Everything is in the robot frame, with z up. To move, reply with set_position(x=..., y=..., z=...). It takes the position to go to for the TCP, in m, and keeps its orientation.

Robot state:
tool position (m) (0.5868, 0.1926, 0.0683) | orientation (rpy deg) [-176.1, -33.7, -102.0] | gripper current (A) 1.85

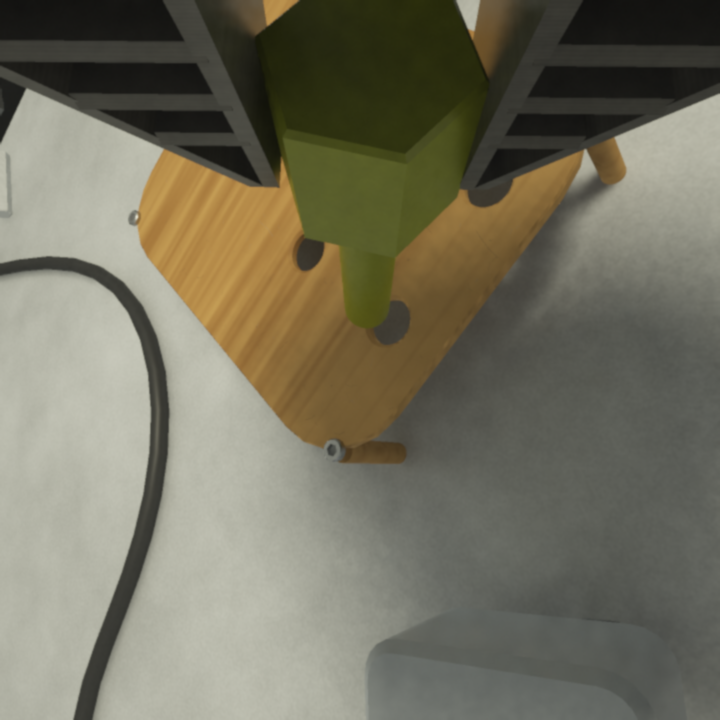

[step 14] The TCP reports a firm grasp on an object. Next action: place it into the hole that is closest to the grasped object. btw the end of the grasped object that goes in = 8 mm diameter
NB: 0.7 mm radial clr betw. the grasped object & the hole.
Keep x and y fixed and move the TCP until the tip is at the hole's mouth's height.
set_position(x=0.5868, y=0.1926, z=0.0594)
